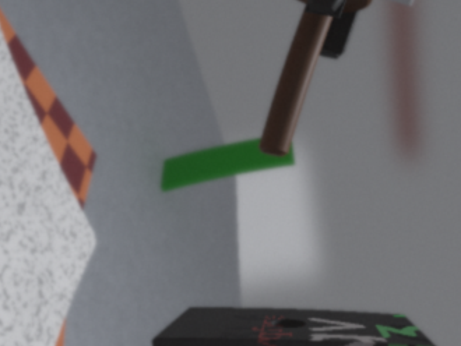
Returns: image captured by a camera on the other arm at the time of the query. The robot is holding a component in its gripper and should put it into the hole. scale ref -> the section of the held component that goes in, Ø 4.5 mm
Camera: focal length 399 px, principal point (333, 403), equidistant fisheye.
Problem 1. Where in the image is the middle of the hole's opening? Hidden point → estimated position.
(288, 323)
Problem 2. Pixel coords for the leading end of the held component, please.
(272, 154)
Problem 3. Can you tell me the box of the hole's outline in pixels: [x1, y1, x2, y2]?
[271, 319, 306, 327]
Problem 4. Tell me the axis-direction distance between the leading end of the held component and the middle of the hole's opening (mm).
25.6 mm
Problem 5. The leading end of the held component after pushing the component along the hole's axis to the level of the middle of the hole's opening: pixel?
(265, 320)
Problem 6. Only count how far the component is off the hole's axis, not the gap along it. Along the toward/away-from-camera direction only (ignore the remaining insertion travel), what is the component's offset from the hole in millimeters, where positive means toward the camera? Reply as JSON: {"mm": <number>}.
{"mm": -1.8}
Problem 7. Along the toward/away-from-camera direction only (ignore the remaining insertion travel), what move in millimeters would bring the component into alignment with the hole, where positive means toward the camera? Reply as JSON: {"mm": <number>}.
{"mm": 1.8}
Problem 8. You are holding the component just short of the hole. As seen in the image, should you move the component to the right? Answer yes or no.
Yes
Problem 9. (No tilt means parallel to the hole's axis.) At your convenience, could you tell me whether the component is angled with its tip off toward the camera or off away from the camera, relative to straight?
Away
